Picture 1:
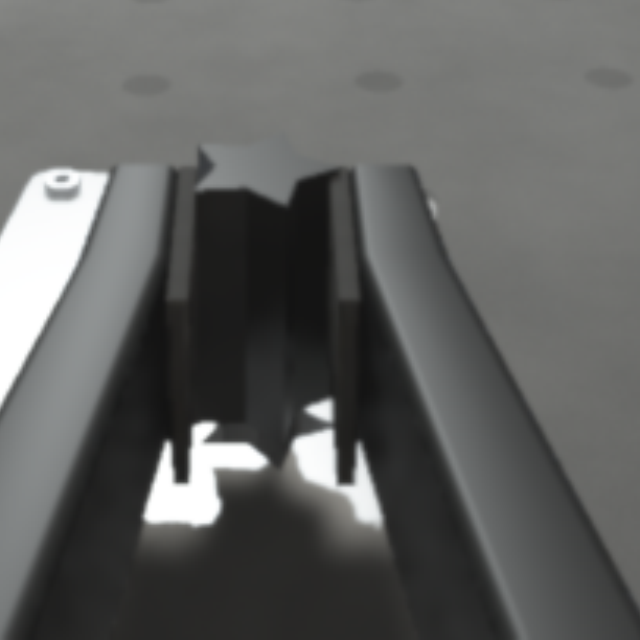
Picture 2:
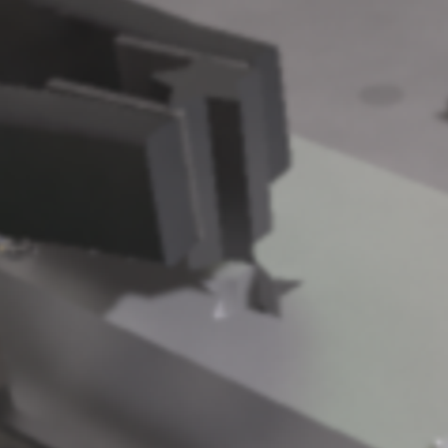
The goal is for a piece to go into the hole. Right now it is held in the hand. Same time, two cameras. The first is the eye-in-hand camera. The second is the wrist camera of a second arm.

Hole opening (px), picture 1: (264, 420)
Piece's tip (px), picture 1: (259, 397)
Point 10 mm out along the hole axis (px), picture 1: (265, 348)
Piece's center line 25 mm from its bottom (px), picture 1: (260, 204)
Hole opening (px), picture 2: (251, 291)
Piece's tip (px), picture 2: (222, 243)
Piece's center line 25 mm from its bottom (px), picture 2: (207, 107)
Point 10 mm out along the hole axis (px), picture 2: (247, 240)
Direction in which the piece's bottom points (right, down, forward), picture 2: [0.01, 0.76, 0.65]
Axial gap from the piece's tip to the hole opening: 7.3 mm
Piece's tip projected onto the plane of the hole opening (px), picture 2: (226, 280)
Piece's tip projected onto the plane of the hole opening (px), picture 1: (258, 451)
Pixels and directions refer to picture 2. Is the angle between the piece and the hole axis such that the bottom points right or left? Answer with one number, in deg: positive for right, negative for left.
0.0
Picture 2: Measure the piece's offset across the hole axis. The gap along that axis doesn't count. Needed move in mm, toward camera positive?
4.0 mm
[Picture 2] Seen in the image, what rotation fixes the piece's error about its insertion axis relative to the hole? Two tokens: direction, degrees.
clockwise 7.0
